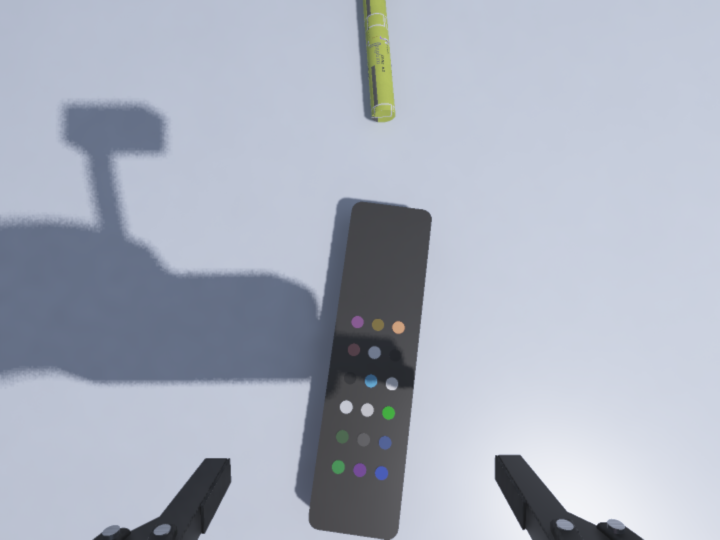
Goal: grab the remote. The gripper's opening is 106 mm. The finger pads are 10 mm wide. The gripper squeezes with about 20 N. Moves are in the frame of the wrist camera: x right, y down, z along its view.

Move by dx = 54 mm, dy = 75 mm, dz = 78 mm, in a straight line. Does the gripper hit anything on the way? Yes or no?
Yes

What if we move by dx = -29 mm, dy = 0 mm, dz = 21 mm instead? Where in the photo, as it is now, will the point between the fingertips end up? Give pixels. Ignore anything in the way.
(297, 446)

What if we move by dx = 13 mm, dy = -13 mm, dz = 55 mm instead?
(386, 396)
